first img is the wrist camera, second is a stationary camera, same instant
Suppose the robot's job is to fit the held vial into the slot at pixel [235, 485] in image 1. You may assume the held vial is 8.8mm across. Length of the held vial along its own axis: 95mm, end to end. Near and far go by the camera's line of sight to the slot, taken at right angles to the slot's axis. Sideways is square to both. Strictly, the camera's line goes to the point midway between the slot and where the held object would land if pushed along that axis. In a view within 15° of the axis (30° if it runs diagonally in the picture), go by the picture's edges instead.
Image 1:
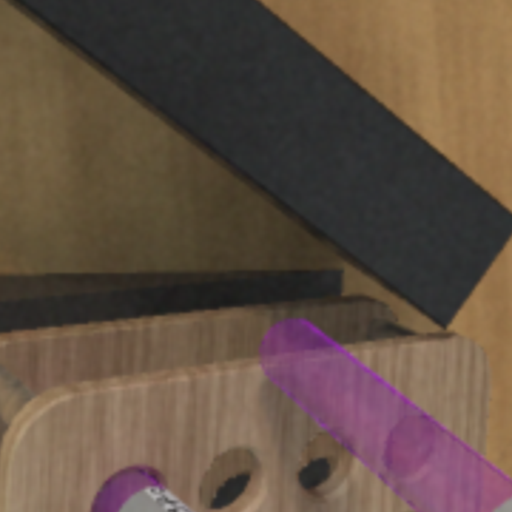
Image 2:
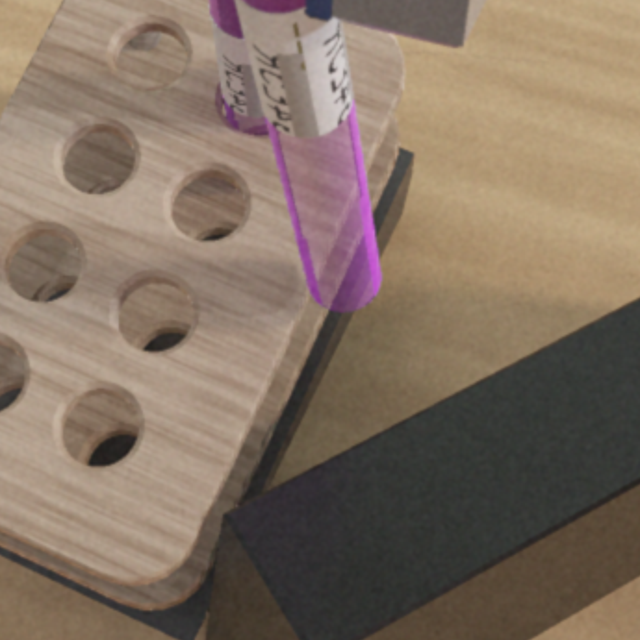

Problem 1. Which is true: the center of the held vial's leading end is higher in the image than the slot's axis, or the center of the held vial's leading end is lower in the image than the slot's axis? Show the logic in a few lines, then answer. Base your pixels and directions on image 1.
Tip at (286, 347), slot at (235, 485)
Gap along the axis ≈ 4.8 mm
Pushed straight in, it lands at (267, 337)
Its miss has a component of 141.9 px toward the top of the picture
Scale that way ≈ 7.71 px/mm
Offset = 141.9 / 7.71 = 18.4 mm
Answer: higher
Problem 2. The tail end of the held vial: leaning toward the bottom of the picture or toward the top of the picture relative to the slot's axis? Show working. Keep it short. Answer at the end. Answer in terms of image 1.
Tip at (286, 347)
30 mm back along its center line: (412, 453)
If it were straight, that would be at (427, 422)
The difference has a component of 33.6 px toward the bottom of the picture
At about 9.21 px/mm, that's 33.6 / 9.21 = 3.6 mm
Its tail end leans asin(3.6 / 30) = 7° that way, so its tip points toward the top of the picture
Answer: down
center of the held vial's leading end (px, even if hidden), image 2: (344, 280)
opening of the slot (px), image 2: (207, 203)
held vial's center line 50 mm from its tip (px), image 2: (304, 85)
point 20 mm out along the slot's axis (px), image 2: (196, 147)
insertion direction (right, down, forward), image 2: [0.06, 0.37, 0.93]
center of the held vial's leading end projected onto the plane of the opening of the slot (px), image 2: (344, 291)
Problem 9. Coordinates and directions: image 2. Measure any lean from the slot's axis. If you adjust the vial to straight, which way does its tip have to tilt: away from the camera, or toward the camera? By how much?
Away from the camera, 6 degrees
